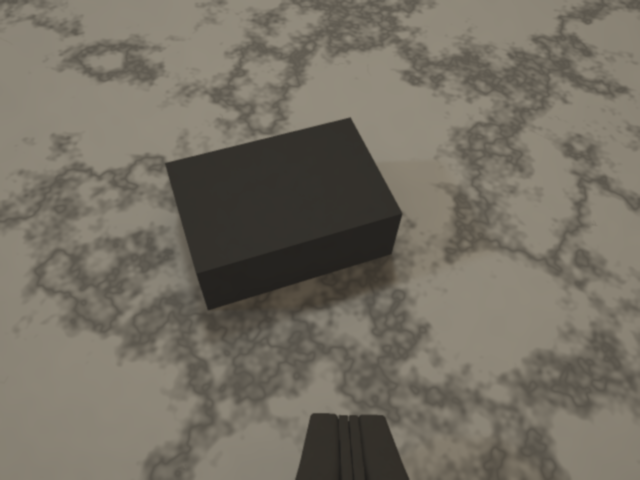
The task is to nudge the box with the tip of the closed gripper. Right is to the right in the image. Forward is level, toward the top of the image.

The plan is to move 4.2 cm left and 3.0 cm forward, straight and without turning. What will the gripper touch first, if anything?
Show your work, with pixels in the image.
Path of the gripper's tip: (346, 435) to (186, 316)
Height above the table: 1.8 cm to 1.8 cm
Nothing is in the way.
Answer: Nothing
